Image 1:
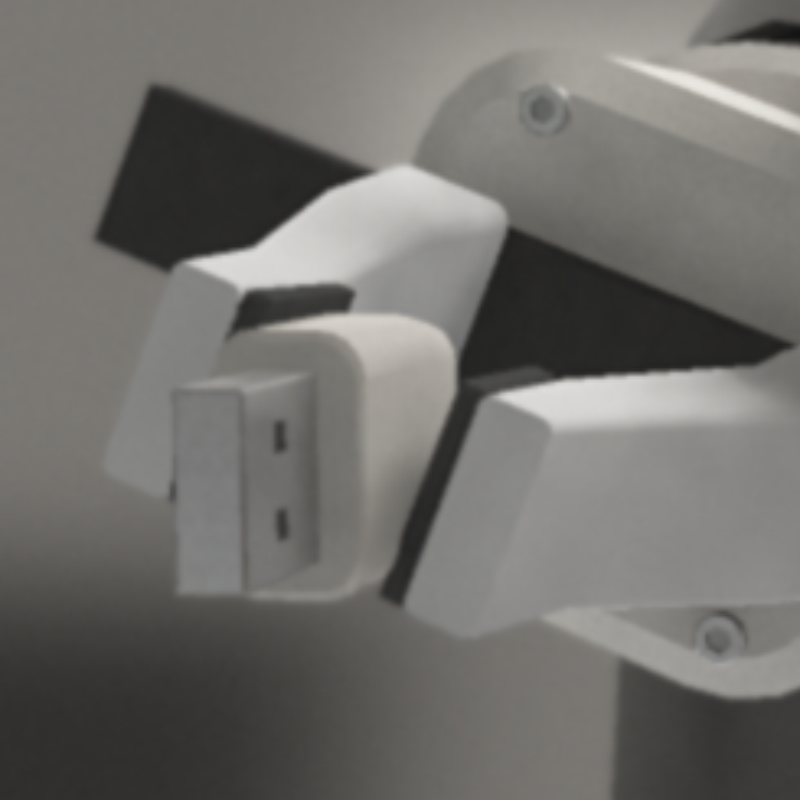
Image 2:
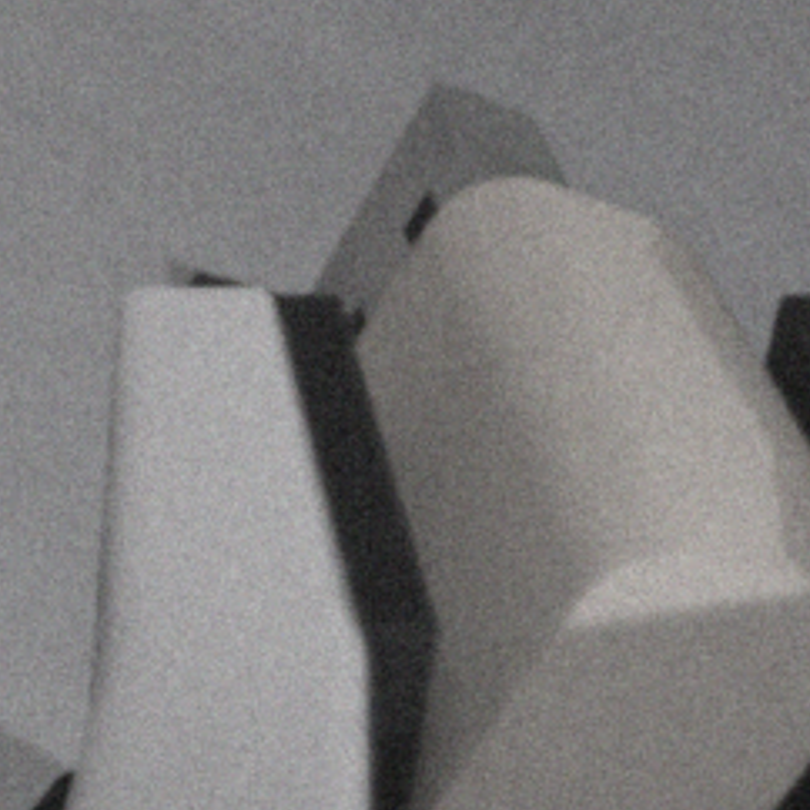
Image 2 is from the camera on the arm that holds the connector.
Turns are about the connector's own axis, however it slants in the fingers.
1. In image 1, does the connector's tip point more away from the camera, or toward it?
Toward
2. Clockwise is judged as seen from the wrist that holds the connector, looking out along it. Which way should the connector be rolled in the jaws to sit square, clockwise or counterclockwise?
Counterclockwise
